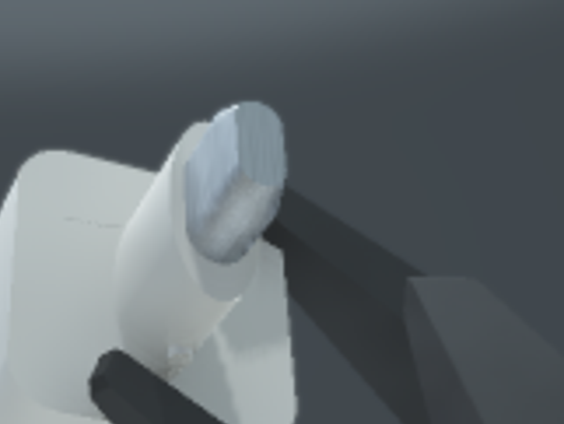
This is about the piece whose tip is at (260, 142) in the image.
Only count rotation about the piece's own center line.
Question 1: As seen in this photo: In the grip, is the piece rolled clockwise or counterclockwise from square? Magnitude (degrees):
counterclockwise, 21 degrees
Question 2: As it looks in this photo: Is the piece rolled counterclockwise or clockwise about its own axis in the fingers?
counterclockwise
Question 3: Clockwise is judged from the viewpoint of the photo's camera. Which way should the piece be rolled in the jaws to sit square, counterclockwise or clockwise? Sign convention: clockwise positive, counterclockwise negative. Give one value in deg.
21
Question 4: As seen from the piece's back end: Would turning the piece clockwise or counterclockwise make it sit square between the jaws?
counterclockwise
